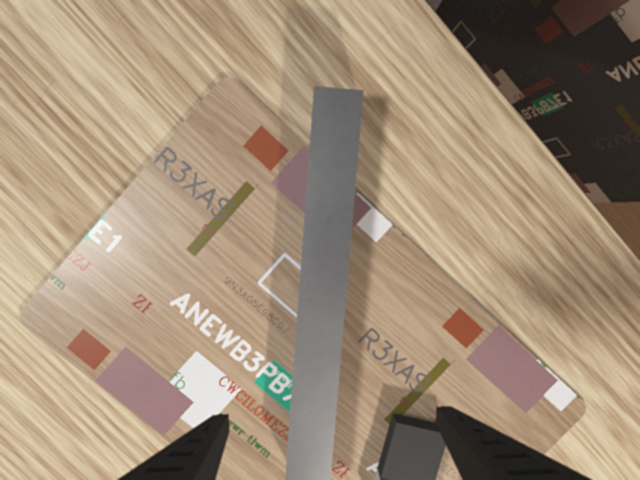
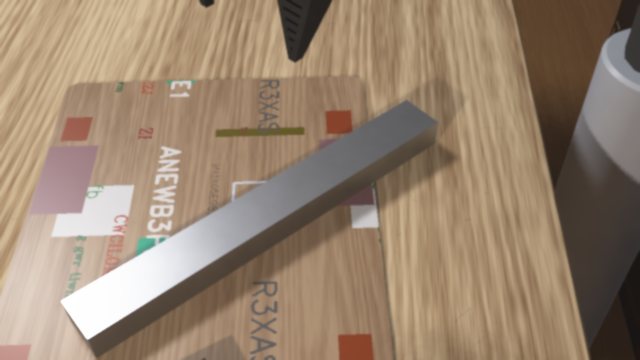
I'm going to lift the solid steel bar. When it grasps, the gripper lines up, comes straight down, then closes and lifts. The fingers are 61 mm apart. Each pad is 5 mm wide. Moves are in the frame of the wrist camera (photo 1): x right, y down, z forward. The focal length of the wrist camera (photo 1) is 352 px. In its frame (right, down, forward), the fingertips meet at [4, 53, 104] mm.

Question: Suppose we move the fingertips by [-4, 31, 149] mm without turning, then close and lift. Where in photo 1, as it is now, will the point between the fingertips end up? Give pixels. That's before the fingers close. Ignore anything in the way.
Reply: [320, 356]

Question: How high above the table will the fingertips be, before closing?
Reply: 5 mm

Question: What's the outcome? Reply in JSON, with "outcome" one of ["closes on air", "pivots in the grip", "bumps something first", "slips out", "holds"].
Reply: {"outcome": "pivots in the grip"}

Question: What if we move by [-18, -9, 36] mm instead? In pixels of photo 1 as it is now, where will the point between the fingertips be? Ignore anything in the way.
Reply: [285, 350]

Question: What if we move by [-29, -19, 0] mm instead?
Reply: [234, 354]

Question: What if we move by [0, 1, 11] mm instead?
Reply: [333, 406]

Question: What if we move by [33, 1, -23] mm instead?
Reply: [479, 474]

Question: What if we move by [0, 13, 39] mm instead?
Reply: [329, 400]

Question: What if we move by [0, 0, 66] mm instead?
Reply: [328, 349]

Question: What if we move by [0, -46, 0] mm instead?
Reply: [332, 263]
